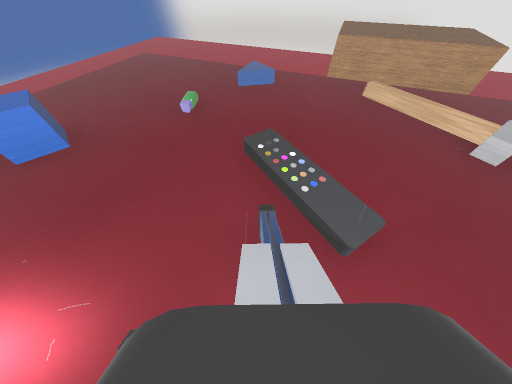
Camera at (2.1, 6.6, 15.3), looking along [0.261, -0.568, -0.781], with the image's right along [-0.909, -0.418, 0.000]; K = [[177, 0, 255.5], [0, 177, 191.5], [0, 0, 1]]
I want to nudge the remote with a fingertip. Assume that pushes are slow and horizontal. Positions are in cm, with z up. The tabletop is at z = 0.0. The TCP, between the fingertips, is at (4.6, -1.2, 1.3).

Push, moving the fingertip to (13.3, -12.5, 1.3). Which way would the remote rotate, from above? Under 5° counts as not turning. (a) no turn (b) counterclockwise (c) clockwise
a
